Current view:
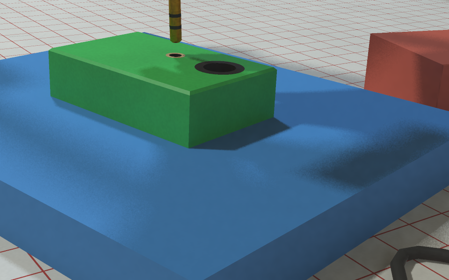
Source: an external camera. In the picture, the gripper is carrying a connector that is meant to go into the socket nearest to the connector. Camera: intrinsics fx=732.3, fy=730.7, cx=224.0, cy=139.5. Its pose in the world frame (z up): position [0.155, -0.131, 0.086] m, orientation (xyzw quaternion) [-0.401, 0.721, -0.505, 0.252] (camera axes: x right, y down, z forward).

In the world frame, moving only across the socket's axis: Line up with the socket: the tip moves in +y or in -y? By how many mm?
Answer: 0.1 mm +y

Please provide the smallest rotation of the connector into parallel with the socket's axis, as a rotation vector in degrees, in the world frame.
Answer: [4, 1, 0]

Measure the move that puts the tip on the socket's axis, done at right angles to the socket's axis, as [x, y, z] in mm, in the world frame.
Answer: [0.0, 0.1, 0.0]

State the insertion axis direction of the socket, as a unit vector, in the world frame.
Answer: [0.00, 0.00, -1.00]

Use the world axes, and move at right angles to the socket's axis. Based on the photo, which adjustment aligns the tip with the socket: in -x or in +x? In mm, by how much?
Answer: 0.0 mm
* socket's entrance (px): (175, 55)
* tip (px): (175, 41)
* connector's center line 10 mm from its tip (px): (174, 8)
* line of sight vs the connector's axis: 74°
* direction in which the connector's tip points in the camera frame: [0.01, 0.91, 0.41]
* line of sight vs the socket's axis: 75°
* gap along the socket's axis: 4.1 mm
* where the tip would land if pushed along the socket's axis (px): (175, 55)
